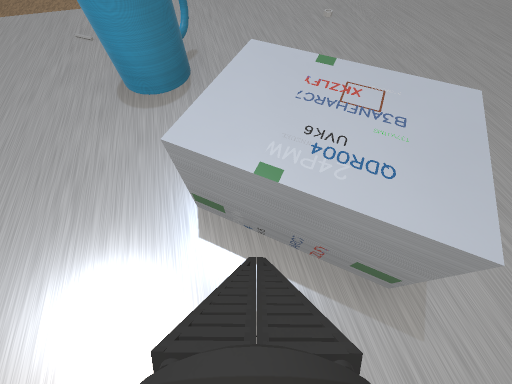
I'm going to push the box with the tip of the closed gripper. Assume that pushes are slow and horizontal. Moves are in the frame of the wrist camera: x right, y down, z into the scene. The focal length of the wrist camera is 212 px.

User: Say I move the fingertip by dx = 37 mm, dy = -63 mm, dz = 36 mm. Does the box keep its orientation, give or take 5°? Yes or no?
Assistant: Yes

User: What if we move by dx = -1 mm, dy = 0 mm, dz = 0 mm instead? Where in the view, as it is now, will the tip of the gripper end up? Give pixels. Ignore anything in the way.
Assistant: (254, 270)

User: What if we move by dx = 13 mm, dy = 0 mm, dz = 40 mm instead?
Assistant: (275, 249)

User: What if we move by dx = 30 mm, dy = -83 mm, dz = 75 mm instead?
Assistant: (291, 142)

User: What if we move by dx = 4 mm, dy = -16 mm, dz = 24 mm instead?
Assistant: (263, 231)

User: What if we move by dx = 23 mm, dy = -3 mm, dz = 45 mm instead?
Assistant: (288, 243)

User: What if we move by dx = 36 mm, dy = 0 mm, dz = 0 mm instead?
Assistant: (327, 270)
